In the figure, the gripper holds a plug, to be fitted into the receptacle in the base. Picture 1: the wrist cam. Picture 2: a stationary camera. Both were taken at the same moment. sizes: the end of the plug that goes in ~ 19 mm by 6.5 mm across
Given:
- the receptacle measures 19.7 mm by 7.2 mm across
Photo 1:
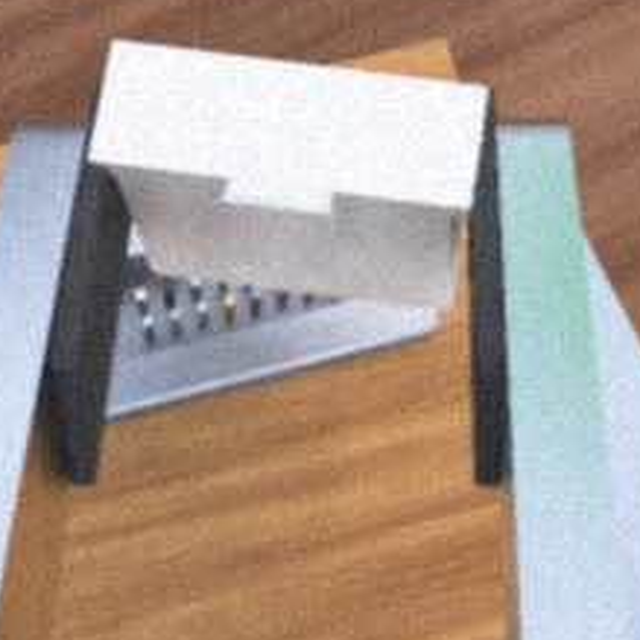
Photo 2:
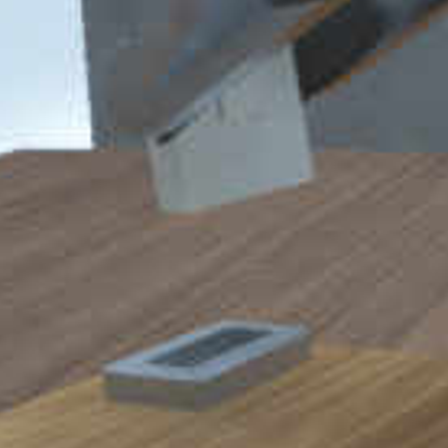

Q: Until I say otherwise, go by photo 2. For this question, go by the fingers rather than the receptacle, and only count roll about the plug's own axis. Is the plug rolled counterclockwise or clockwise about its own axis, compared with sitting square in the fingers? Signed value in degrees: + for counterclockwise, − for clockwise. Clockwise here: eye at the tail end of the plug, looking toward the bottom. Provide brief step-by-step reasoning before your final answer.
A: Across its bottom, its midline runs from [172, 214] to [301, 179]
Square in the fingers, that would run from [179, 214] to [294, 179]
So it's rolled about 8° clockwise
Answer: -8
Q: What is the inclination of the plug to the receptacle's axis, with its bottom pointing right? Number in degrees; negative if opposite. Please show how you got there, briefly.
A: Bottom at [238, 196]
10 mm back along its center line: [224, 115]
If it were straight, that would be at [233, 114]
The difference has a component of 9.7 px left
At about 8.33 px/mm, that's 9.7 / 8.33 = 1.2 mm
Its tail end leans asin(1.2 / 10) = 7° that way, so its bottom points right
Answer: +7
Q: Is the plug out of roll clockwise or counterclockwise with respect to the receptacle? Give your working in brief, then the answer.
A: Across its bottom, its midline runs from [172, 214] to [301, 179]
Matched to the receptacle, that would run from [196, 214] to [278, 180]
So it's rolled about 24° clockwise
Answer: Clockwise
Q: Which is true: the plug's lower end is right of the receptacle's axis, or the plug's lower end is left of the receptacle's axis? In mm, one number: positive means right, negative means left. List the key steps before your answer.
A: Bottom at [238, 196], receptacle at [211, 346]
Gap along the axis ≈ 18.4 mm
Pushed straight in, it lands at [247, 342]
Its miss has a component of 36.3 px right
Scale that way ≈ 8.09 px/mm
Offset = 36.3 / 8.09 = 4.5 mm
Answer: +4.5
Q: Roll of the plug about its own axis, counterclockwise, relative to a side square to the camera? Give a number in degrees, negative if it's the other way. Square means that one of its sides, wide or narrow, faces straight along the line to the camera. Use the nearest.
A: +32
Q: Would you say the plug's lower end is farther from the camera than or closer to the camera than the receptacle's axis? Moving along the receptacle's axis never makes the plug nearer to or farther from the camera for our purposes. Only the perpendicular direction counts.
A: Farther
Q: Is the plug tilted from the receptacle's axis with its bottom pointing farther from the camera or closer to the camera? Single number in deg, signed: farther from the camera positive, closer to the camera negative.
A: 0
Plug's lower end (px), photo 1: [307, 245]
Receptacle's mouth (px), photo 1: [239, 278]
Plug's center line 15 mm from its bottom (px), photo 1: [294, 160]
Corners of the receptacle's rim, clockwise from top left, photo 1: [92, 265], [359, 198], [386, 291], [116, 361]
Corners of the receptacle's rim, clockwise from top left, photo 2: [140, 363], [229, 326], [276, 331], [190, 368]
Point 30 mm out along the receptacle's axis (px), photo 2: [195, 104]
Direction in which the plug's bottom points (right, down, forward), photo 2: [0.14, 0.95, 0.27]
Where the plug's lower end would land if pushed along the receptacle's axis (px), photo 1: [297, 308]
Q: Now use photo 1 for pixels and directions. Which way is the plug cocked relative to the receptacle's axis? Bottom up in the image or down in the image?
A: Down
